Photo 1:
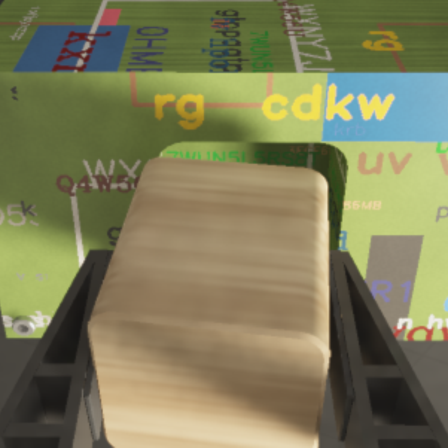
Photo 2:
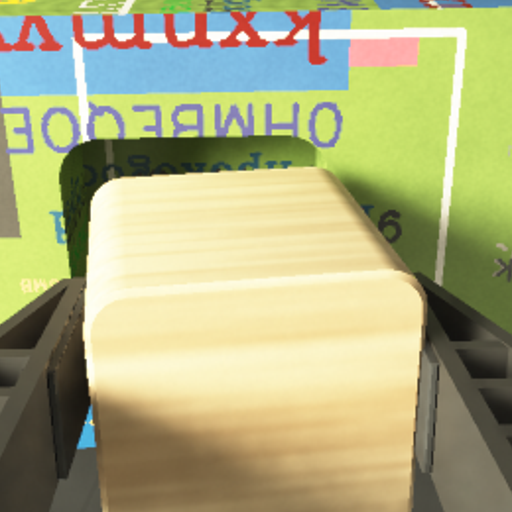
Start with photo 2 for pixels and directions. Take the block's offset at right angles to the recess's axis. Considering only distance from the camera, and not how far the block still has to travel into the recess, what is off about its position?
It is too far from the camera
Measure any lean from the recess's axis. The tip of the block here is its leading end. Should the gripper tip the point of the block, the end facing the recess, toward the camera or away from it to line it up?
Toward the camera
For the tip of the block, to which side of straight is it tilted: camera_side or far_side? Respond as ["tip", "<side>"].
["tip", "far_side"]
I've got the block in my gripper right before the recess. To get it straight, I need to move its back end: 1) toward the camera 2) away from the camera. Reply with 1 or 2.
2
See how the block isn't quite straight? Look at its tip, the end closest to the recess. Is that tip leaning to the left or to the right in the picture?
Left
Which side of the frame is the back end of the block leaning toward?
Right
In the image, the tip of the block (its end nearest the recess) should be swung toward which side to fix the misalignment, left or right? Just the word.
right
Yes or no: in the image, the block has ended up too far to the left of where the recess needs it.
No
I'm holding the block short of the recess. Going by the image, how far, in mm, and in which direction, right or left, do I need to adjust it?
4.3 mm, left
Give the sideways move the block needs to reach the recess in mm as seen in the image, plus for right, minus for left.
-4.3 mm
